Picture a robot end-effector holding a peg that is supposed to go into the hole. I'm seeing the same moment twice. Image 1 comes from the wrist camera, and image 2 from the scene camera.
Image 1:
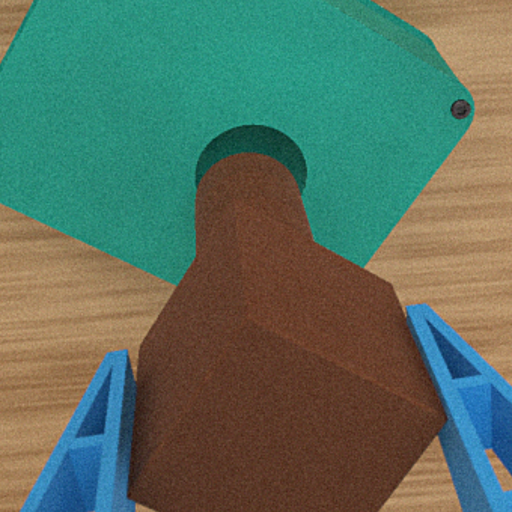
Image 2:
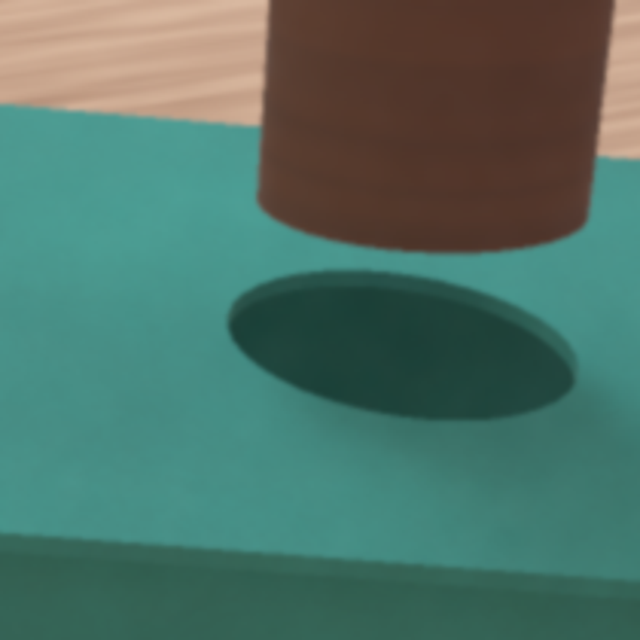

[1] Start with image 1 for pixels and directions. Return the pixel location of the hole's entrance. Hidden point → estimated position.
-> (251, 176)
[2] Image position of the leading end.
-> (247, 202)
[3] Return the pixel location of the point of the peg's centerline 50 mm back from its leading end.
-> (261, 290)
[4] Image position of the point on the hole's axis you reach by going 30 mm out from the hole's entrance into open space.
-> (260, 232)
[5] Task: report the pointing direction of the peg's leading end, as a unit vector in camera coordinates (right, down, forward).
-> [-0.07, -0.36, 0.93]
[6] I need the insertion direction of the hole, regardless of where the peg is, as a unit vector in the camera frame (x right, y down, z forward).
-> [-0.09, -0.47, 0.88]
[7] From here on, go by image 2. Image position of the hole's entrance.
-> (402, 341)
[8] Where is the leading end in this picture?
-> (421, 204)
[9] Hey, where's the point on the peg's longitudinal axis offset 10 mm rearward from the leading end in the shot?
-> (433, 77)
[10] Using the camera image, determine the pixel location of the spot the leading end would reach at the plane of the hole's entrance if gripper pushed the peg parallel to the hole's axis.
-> (394, 350)
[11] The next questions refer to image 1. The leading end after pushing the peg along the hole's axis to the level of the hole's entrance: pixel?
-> (244, 180)
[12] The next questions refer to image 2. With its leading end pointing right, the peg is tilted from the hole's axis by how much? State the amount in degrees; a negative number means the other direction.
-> 5
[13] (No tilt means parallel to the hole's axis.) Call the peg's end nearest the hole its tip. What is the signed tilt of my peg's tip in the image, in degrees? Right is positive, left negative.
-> 5°
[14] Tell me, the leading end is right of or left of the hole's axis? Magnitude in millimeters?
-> left, 1 mm
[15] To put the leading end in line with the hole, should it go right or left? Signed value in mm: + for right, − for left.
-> 1
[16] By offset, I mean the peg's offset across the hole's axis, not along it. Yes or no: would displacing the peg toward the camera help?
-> No
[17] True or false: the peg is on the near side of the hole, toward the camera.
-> True
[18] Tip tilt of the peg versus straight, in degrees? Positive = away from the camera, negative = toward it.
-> -4°
